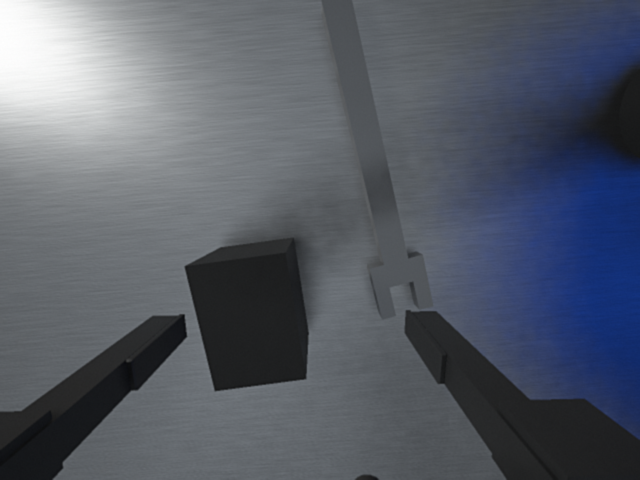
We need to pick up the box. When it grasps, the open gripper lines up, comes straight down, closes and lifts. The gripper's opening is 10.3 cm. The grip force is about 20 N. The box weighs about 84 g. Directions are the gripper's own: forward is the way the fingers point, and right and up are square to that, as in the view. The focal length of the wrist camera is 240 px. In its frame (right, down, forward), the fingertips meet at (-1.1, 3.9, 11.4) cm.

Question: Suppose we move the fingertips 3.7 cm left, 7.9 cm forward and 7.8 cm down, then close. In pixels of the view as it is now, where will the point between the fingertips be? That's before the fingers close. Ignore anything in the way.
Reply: (262, 360)

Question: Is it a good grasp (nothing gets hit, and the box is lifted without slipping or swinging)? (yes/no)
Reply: no
